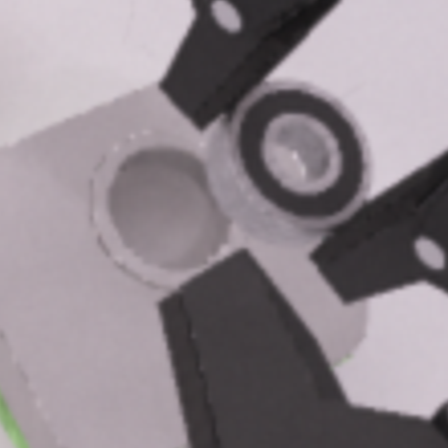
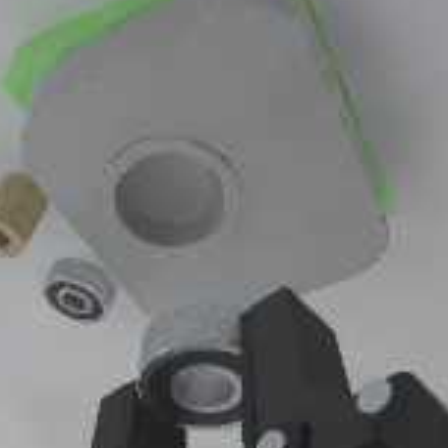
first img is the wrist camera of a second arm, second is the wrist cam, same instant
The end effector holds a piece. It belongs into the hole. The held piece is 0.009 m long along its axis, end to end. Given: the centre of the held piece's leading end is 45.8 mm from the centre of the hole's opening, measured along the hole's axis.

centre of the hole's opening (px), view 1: (172, 207)
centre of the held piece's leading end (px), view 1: (278, 172)
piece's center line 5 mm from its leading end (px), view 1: (291, 161)
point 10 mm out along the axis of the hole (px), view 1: (190, 191)
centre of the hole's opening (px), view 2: (170, 203)
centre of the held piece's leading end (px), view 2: (208, 351)
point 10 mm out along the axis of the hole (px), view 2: (168, 231)
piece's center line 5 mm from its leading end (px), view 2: (207, 372)
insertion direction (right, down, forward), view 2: [0.00, -0.75, 0.66]
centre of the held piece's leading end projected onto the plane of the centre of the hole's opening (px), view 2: (210, 199)
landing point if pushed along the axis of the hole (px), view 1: (180, 252)
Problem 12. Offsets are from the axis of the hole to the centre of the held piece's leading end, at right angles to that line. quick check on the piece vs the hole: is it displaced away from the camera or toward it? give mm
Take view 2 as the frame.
toward the camera, 1.7 mm
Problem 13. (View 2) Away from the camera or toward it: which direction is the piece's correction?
Away from the camera.
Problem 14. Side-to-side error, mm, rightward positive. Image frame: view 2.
8.6 mm
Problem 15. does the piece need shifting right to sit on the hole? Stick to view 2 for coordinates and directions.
no
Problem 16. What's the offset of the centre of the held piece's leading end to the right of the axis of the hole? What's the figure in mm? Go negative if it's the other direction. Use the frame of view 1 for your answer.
+1.2
